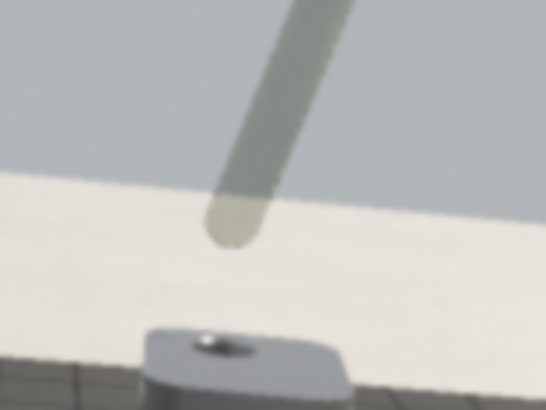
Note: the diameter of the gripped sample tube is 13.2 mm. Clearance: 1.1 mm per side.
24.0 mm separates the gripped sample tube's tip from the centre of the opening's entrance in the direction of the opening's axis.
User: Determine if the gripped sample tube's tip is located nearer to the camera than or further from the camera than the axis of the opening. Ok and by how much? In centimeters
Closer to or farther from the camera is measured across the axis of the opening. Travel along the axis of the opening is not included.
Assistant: Can't tell exactly from this view: probably between 0.9 cm nearer and 0.5 cm further. I'd look again from closer, or from another side.

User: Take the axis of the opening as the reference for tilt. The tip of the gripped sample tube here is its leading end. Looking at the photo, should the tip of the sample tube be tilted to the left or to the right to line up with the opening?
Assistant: To the right.

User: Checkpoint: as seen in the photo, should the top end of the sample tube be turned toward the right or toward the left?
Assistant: left

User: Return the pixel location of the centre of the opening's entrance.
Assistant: (221,347)

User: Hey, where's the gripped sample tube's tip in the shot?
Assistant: (222,246)

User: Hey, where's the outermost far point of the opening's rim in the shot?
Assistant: (222,338)

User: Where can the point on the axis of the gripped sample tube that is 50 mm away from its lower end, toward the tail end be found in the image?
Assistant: (301,54)

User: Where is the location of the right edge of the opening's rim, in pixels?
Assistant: (254,350)

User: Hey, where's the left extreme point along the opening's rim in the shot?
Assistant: (189,343)

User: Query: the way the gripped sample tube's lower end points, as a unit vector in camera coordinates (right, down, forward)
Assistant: [-0.36, 0.93, 0.11]

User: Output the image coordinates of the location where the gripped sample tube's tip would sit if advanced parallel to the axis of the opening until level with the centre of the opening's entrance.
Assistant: (214,343)

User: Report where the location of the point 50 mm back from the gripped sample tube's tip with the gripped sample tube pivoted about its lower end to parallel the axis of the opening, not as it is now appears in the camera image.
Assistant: (239,40)
